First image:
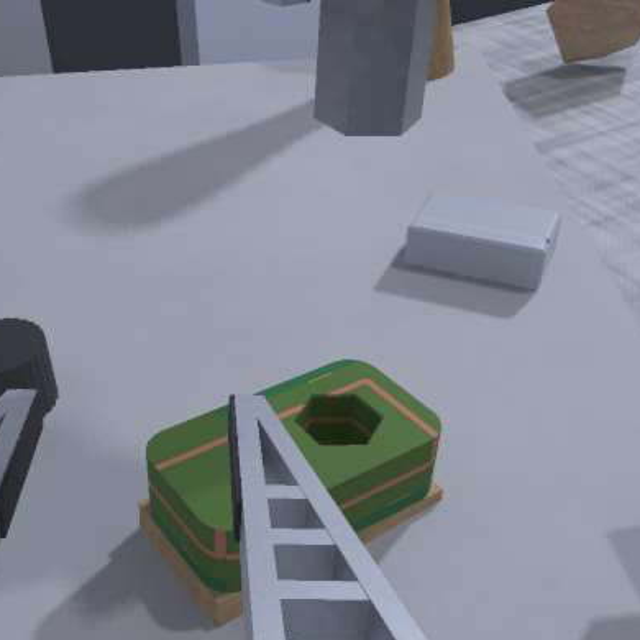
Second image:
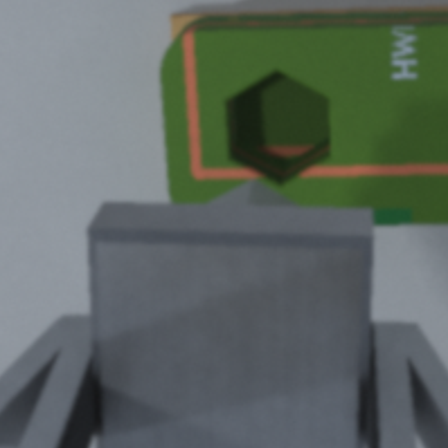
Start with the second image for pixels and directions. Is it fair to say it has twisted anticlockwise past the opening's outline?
No
